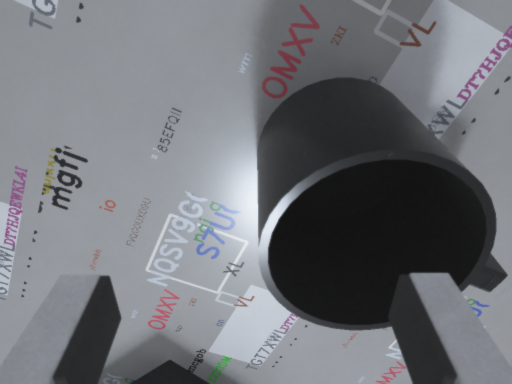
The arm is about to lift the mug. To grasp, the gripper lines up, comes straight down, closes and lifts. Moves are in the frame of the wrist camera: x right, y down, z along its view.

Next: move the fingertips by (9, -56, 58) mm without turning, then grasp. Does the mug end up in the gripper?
No
